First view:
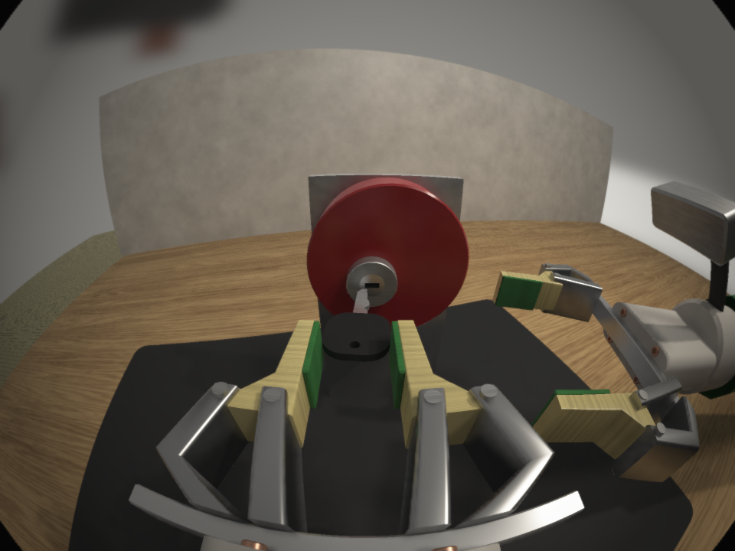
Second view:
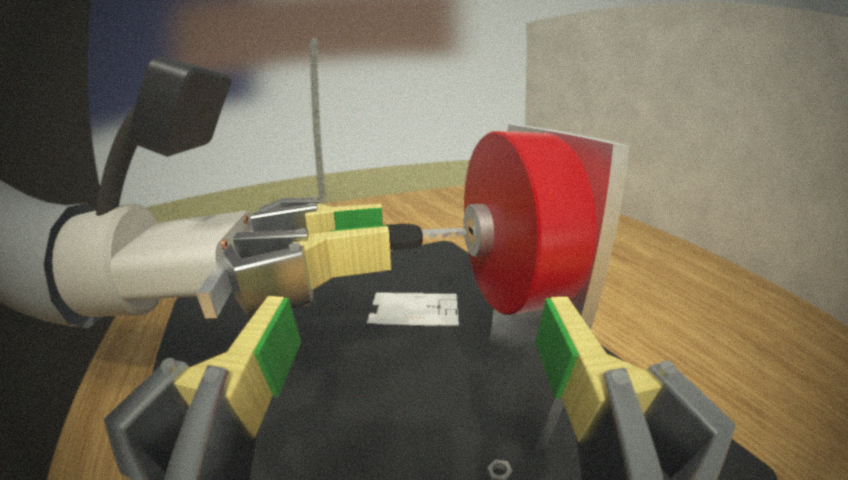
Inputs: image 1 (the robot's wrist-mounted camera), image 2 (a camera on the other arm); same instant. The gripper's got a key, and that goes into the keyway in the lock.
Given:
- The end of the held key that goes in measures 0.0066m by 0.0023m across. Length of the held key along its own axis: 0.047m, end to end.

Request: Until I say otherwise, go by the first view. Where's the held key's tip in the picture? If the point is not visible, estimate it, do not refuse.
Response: x=364, y=290

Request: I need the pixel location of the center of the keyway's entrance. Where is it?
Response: x=372, y=285

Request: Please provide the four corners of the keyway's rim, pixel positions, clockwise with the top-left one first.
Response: x=364, y=283, x=379, y=283, x=379, y=288, x=364, y=288

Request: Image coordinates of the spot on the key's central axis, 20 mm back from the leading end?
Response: x=360, y=313

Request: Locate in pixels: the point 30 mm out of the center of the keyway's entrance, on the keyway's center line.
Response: x=373, y=321

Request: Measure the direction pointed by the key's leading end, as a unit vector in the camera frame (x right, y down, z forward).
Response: [0.08, -0.45, 0.89]

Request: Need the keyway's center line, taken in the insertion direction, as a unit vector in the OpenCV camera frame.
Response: [-0.01, -0.45, 0.89]

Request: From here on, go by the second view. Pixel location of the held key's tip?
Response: x=465, y=232

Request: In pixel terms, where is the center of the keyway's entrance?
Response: x=471, y=230

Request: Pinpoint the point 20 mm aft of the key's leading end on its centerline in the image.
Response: x=425, y=234

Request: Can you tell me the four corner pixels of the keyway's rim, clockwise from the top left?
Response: x=468, y=225, x=473, y=230, x=473, y=236, x=468, y=230

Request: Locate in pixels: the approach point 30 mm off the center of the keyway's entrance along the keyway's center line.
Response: x=410, y=235

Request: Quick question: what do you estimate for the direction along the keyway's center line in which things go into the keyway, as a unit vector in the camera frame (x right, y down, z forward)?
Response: [0.98, -0.09, 0.20]

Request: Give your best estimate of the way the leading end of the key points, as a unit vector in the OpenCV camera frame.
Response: [0.99, -0.06, 0.12]

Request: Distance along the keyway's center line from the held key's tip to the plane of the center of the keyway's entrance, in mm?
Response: 1.7 mm

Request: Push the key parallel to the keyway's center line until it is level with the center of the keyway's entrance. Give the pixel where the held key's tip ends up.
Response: x=468, y=231

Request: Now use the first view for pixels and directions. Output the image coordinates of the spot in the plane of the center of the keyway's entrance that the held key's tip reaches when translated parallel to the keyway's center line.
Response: x=364, y=289

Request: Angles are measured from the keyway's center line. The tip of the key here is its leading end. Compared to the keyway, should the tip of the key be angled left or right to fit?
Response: Left.

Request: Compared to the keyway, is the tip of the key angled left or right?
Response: Right.

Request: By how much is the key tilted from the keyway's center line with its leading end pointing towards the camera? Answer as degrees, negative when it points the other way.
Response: 0

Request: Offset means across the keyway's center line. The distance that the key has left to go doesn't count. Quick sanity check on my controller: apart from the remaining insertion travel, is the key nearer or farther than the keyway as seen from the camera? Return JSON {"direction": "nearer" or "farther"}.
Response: {"direction": "farther"}

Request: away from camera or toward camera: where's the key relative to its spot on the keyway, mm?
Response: away from camera, 1.9 mm

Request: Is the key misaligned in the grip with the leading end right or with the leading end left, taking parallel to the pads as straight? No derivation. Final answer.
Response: right

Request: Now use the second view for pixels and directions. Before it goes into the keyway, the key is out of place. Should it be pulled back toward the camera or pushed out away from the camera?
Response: Pulled back

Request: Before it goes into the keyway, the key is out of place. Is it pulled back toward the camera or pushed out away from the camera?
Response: Pushed out
